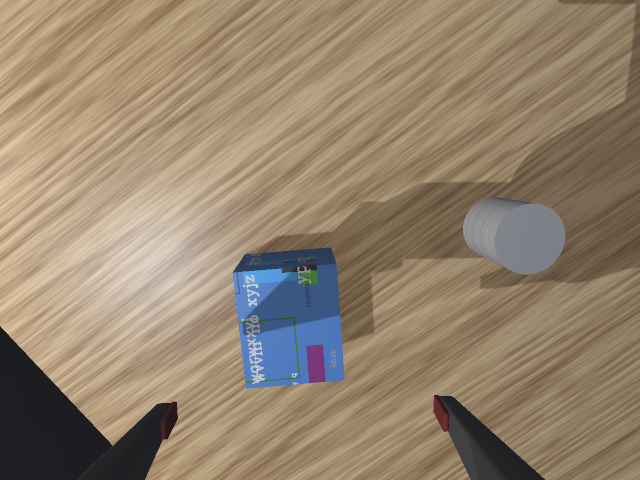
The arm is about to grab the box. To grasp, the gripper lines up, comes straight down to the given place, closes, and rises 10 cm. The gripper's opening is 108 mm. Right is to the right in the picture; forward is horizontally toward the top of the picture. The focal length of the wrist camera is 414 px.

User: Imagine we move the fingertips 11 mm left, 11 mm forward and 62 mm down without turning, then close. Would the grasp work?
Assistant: Yes

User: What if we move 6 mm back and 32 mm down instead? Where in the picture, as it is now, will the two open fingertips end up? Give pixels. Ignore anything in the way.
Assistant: [197, 382] and [413, 377]

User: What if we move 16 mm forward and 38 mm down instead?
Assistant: [198, 336] and [412, 332]

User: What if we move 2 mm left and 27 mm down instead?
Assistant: [191, 377] and [413, 372]
